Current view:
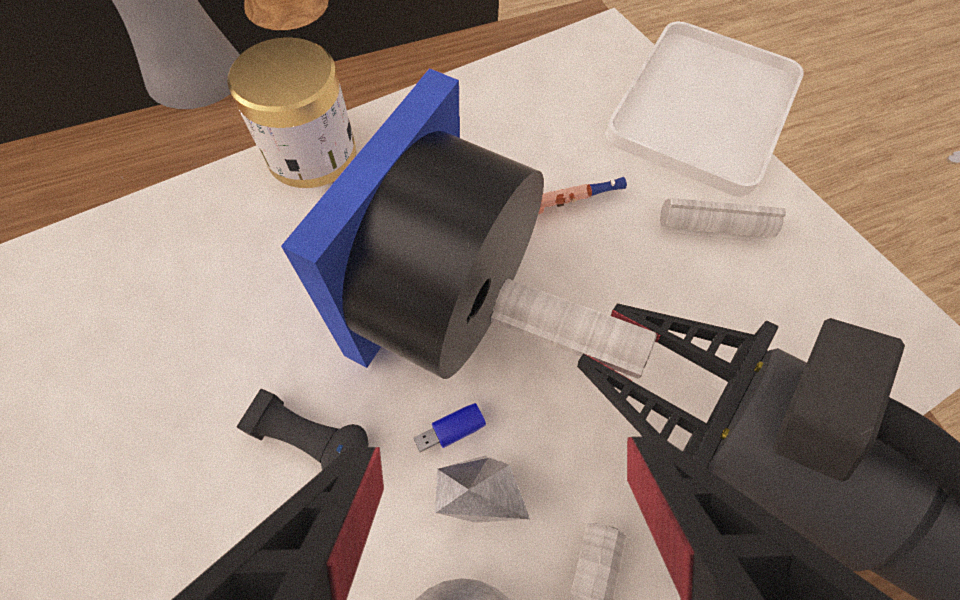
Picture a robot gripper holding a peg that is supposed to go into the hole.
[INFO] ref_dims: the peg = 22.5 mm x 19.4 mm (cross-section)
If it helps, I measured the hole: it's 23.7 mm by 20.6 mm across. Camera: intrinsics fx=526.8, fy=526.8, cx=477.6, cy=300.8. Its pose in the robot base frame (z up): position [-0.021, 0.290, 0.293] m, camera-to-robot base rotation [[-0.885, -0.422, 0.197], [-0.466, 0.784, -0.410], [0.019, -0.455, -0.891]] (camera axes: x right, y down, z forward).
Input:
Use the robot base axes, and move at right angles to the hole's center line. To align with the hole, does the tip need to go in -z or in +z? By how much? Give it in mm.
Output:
0 mm

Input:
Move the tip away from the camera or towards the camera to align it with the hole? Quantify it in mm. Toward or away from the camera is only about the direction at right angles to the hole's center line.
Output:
Unclear from this view: probably between 10 mm towards and 1 mm away. A closer look or another angle would help.

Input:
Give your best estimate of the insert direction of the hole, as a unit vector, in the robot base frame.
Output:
[1.00, 0.00, 0.00]

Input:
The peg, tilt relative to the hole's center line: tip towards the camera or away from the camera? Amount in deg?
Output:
away, 2 deg

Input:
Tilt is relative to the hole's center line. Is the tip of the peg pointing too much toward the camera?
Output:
No

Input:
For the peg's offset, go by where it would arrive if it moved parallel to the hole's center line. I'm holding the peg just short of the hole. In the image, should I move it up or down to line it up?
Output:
down

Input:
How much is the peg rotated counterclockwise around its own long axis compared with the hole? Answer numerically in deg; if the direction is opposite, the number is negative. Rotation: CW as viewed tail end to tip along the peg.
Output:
1
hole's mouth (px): [480, 298]
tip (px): [500, 297]
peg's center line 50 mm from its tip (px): [599, 334]
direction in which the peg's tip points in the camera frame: [-0.91, -0.35, 0.24]
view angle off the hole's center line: 79 deg
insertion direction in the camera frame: [-0.88, -0.42, 0.20]
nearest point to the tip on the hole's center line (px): [495, 305]
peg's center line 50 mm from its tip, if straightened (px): [595, 342]
